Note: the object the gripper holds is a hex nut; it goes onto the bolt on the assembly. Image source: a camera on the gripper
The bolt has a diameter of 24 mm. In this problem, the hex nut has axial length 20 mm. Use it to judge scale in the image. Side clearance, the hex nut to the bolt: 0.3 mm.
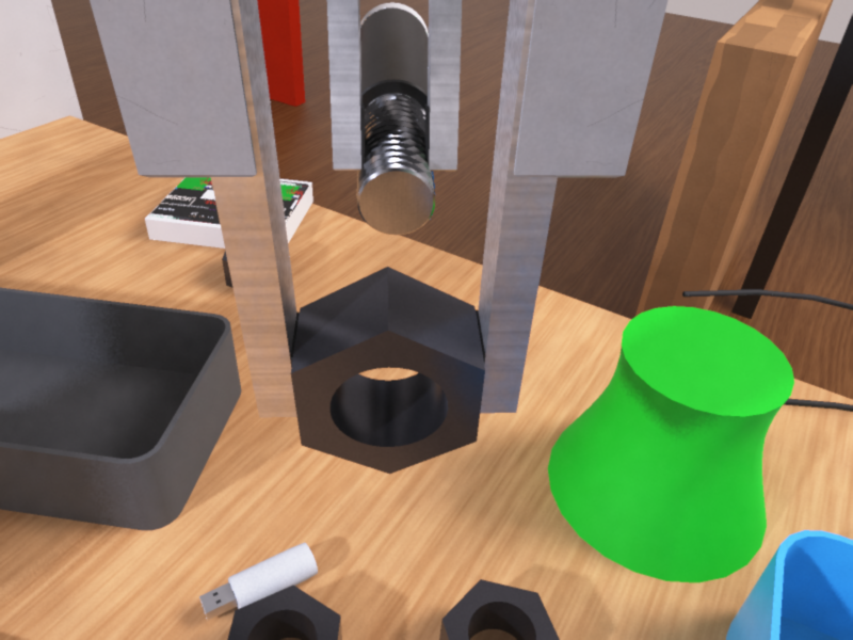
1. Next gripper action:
Move the hex nut 2.5 mm right and 0.7 mm closer to the camera. Then guide it straight on.

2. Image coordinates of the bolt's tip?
[396, 204]

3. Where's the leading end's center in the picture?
[388, 343]

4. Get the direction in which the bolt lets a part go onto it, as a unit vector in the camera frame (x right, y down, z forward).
[-0.04, -0.67, 0.74]

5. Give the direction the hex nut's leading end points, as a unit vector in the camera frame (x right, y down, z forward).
[-0.05, -0.65, 0.75]

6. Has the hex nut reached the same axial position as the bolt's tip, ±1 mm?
no

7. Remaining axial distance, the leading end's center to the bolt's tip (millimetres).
58.2 mm

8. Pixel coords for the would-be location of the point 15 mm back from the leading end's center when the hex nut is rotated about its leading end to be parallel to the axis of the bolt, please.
[388, 391]

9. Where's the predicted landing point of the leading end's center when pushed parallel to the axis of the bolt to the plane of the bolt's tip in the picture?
[387, 206]
